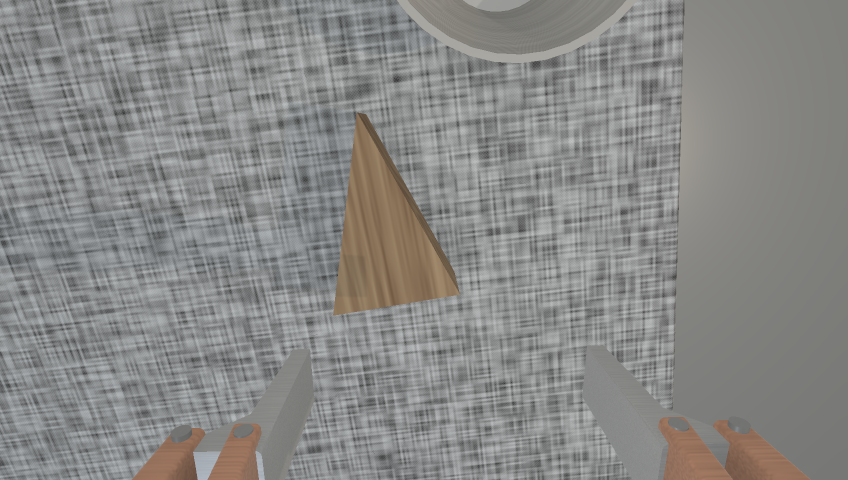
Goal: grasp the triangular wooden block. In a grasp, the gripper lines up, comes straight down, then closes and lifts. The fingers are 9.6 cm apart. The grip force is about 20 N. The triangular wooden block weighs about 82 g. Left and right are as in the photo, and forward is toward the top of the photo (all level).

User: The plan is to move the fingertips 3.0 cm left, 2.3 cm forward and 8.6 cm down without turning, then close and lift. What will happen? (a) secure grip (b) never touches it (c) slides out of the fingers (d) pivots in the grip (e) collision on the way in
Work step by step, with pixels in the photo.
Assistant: Open fingertips: (289, 246) and (471, 244)
Their height above the table: 3.6 cm
Way in: clear.
The fingers overlap it by 0.3 cm from their tips.
Width at the pads: 5.3 cm
Once gripped, the pads press on it about 20° from head-on.
Weight: about 82 g
Center of mass: (386, 236), 0.2 cm horizontally from the middle of where it's gripped
The pads can hold that.
Answer: a
